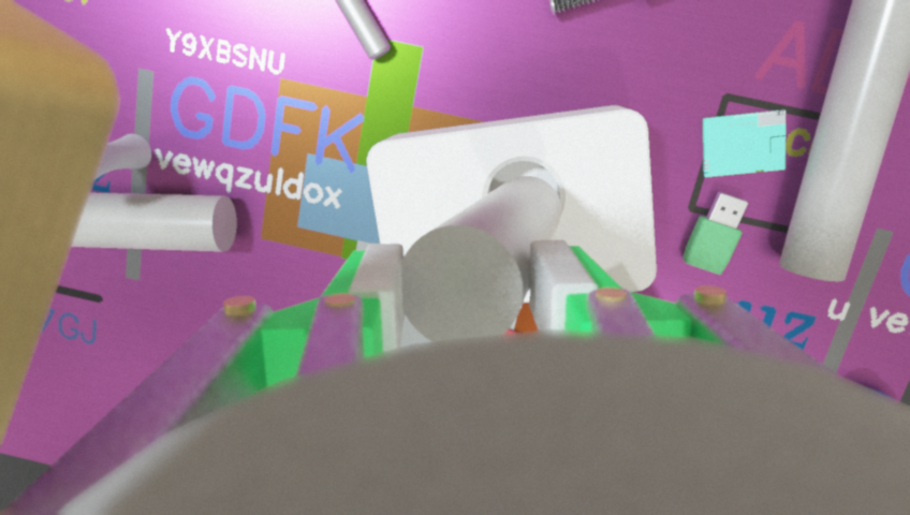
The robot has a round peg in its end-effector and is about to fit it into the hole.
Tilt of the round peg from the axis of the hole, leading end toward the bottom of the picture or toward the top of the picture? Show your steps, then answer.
Leading end at (526, 210)
50 mm back along its center line: (506, 233)
If it were straight, that would be at (527, 245)
The difference has a component of 11.0 px toward the top of the picture
At about 3.42 px/mm, that's 11.0 / 3.42 = 3.2 mm
Its back end leans asin(3.2 / 50) = 4° that way, so its leading end points toward the bottom of the picture
=> down
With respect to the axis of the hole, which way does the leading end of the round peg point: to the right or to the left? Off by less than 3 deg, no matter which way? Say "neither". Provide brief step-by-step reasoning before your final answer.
Leading end at (526, 210)
50 mm back along its center line: (506, 233)
If it were straight, that would be at (527, 245)
The difference has a component of 21.5 px to the left
At about 3.54 px/mm, that's 21.5 / 3.54 = 6.1 mm
Its back end leans asin(6.1 / 50) = 7° that way, so its leading end points to the right
=> right
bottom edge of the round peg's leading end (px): (525, 244)
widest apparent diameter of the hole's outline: 73 px
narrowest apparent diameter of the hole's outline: 71 px
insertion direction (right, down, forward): [0.10, -0.27, 0.96]
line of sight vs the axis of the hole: 10 deg
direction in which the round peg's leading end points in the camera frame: [0.22, -0.20, 0.96]
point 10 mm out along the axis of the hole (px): (523, 202)
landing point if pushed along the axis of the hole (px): (526, 199)
